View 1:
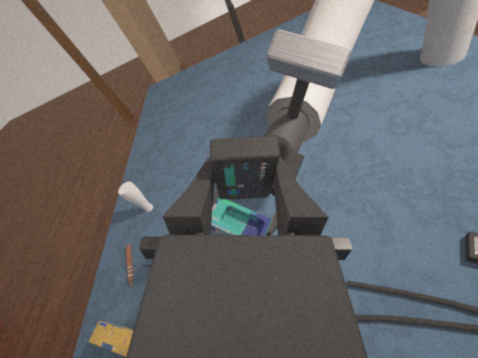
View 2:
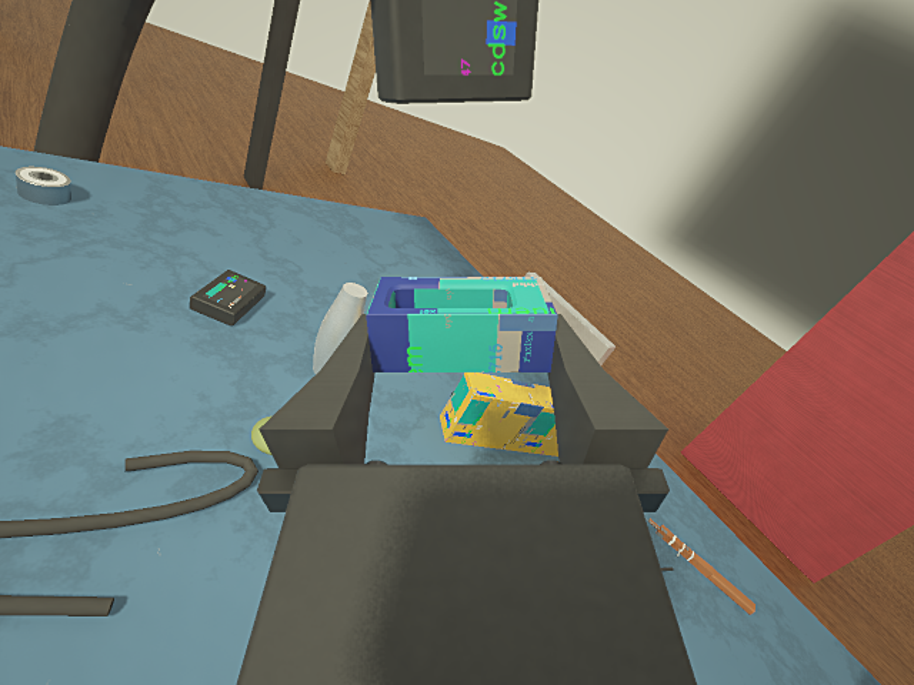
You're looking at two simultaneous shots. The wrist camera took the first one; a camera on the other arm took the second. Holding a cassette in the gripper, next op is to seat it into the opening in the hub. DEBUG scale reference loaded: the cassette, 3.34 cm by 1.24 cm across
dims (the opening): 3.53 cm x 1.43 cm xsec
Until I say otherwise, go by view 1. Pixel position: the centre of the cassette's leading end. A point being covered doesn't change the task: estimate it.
(243, 190)
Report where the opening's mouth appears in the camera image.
(242, 220)
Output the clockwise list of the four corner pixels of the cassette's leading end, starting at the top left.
(220, 184), (266, 182), (268, 197), (220, 198)
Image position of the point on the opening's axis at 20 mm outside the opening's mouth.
(242, 213)
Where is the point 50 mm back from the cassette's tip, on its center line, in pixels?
(244, 148)
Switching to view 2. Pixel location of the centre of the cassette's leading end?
(456, 101)
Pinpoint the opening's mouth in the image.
(450, 295)
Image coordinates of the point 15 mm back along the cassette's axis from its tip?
(456, 18)
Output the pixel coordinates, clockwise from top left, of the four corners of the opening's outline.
(392, 286), (509, 286), (514, 306), (386, 306)
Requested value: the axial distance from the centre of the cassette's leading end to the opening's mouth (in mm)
50 mm
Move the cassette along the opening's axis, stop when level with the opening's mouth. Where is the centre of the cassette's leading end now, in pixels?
(456, 304)
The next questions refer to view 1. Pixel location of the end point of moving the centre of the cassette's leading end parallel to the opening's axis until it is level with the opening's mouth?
(243, 214)
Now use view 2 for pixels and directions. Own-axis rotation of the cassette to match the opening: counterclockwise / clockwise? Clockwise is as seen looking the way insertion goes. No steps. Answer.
Clockwise
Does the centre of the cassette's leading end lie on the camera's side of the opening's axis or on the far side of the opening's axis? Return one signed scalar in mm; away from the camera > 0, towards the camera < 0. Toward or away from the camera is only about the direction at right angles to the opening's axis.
-6
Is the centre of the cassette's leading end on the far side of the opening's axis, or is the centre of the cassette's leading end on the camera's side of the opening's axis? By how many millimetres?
Camera's side, 6 mm
